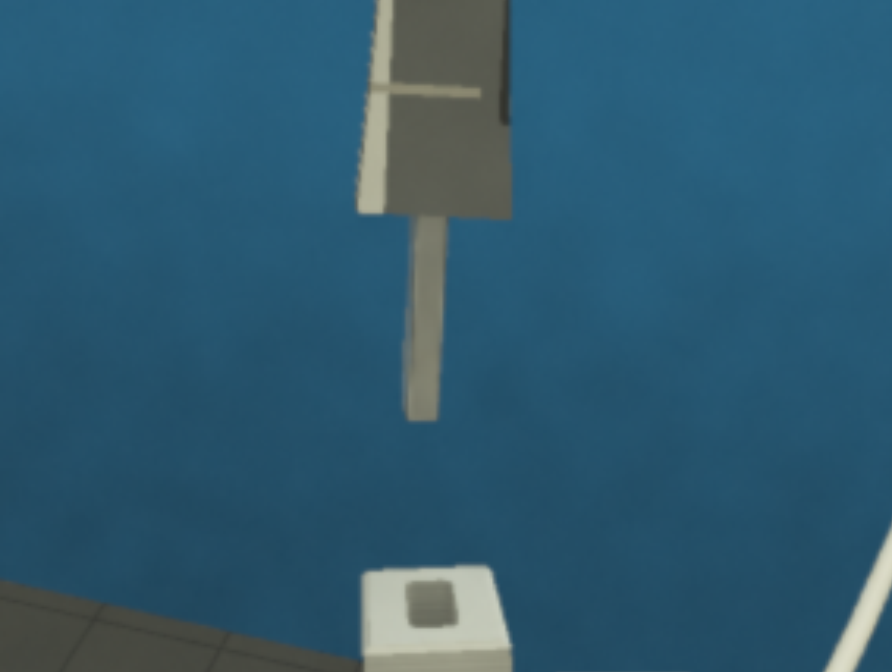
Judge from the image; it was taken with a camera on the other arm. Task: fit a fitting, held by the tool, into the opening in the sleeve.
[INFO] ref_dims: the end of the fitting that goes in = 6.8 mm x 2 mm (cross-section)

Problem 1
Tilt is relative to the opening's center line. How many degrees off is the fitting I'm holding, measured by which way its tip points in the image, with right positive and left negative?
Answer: -5°
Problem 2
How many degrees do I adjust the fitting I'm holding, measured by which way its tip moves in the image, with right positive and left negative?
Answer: 5°
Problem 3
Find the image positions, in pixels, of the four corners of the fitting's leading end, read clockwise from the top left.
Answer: [401, 402], [430, 403], [438, 422], [406, 420]
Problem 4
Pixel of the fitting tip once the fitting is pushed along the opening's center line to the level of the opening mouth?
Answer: [423, 541]
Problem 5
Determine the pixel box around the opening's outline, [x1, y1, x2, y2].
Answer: [404, 580, 459, 628]
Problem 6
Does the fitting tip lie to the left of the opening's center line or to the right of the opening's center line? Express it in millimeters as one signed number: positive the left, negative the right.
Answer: +0.4
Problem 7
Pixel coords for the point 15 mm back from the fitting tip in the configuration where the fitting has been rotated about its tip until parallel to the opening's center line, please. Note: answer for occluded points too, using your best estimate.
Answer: [411, 176]
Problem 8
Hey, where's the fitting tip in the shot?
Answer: [419, 412]
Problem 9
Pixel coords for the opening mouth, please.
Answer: [431, 603]
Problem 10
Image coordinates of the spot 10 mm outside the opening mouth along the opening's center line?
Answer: [426, 437]
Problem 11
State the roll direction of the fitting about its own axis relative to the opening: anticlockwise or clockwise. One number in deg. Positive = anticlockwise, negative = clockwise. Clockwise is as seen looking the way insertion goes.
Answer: +1
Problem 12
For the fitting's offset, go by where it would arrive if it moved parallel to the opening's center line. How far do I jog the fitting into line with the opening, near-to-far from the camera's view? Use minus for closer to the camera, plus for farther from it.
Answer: -11.4 mm
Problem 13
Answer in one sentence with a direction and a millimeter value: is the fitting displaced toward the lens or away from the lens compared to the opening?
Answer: It is displaced 11.4 mm away from the lens.
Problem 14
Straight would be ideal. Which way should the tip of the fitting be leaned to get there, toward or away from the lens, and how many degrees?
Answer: Away from the lens, 3°
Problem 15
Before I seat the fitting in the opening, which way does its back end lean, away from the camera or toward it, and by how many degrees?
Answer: Away from the camera, by 3 degrees.
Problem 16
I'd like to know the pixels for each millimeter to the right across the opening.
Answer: 17.1
